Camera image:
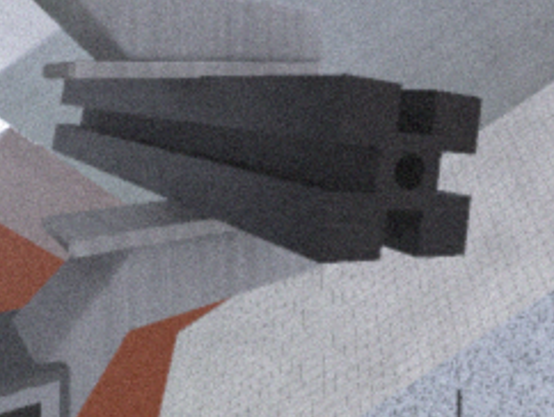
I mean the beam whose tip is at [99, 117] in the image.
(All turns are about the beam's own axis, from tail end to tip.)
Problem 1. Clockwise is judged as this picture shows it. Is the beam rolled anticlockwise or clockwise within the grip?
clockwise
